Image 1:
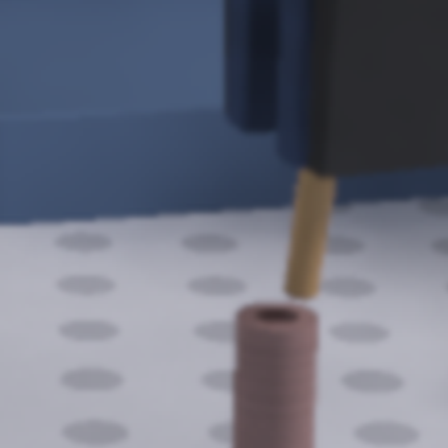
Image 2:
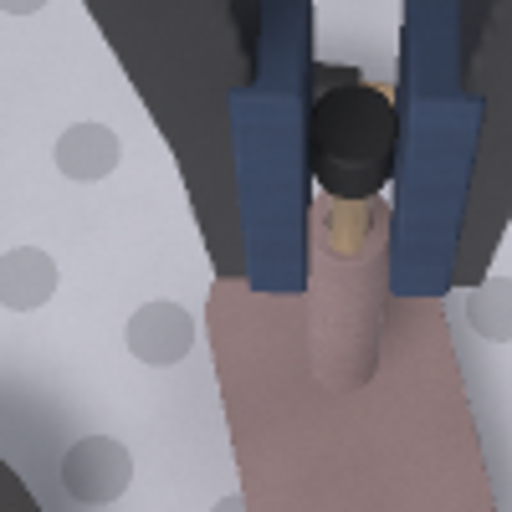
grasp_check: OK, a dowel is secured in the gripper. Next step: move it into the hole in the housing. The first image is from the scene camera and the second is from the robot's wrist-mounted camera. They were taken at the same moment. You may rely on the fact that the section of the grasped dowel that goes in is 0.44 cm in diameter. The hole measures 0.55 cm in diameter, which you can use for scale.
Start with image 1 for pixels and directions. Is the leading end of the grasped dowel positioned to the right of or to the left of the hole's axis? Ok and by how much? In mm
Right, 2.6 mm
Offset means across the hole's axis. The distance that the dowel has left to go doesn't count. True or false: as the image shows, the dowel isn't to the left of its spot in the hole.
True
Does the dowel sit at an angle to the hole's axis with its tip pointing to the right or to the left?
Left
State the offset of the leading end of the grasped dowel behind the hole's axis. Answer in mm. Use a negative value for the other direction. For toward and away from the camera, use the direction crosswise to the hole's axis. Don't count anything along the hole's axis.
1.1
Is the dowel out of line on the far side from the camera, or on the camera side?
On the far side from the camera, 1.1 mm.
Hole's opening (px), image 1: [277, 315]
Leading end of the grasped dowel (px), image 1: [299, 296]
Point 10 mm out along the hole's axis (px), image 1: [279, 237]
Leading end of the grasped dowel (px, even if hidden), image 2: [347, 237]
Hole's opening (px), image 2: [349, 221]
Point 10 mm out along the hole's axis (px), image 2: [350, 187]
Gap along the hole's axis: 2.1 mm
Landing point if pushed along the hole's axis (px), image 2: [347, 243]
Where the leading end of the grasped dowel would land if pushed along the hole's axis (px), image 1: [299, 313]
